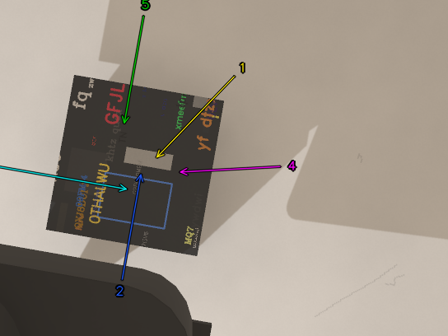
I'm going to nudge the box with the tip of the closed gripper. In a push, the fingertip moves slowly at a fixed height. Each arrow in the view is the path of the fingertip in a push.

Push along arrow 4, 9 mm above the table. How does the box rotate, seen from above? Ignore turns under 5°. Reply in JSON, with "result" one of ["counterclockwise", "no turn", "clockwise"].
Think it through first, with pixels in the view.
The push goes from (280, 166) to (180, 171).
In the view, it goes mostly left.
The center of mass is at (140, 169). Projected to the push's height, it's at (143, 172).
The push's line passes through the center of mass.
Pushing left, through the center of mass, slides it with almost no turn.
Answer: {"result": "no turn"}
